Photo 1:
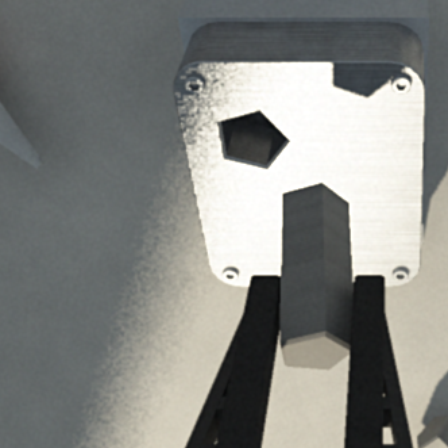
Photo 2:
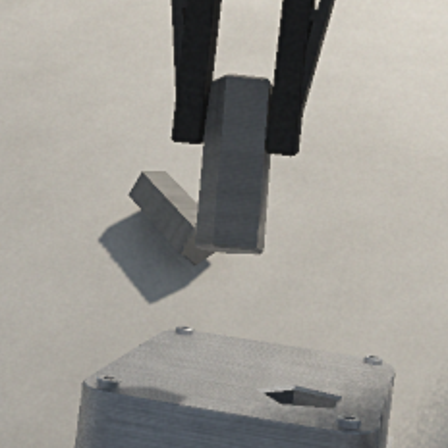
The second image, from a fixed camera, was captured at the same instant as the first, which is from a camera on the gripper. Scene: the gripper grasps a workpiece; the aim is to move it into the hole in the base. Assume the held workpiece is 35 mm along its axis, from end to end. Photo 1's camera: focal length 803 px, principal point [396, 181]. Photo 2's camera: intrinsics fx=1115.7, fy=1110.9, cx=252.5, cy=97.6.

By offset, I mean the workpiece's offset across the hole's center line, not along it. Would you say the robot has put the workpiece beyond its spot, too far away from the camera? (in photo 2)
No
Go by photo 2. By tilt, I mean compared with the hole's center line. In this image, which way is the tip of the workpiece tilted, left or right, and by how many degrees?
Right, 3 degrees
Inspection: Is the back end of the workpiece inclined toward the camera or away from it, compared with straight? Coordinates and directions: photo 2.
The back end is inclined 11° away from the camera.
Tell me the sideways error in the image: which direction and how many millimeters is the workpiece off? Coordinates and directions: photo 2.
Left, 17.5 mm
